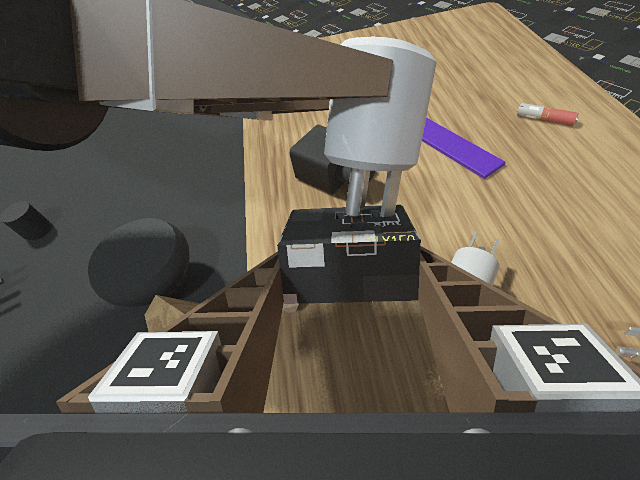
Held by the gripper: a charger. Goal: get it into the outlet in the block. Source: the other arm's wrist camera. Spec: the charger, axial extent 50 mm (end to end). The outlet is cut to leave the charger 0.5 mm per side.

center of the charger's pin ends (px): (362, 213)
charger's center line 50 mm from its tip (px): (387, 49)
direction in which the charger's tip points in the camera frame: [-0.11, 0.94, 0.31]
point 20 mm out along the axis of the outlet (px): (356, 160)
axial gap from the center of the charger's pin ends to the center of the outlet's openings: 2.0 mm
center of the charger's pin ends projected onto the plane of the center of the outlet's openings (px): (363, 219)

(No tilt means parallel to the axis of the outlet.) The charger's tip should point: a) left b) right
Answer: b

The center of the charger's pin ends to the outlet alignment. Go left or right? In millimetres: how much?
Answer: left, 1.7 mm

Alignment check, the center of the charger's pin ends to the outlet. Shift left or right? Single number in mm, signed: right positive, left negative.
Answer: -1.7

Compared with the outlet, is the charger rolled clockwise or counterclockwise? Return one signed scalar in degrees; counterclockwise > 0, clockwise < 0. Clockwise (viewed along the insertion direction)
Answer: -41

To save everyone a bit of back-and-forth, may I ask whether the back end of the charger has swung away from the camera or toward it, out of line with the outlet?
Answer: Away

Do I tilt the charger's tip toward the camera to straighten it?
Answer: No.
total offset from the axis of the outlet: 1.7 mm
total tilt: 11 degrees
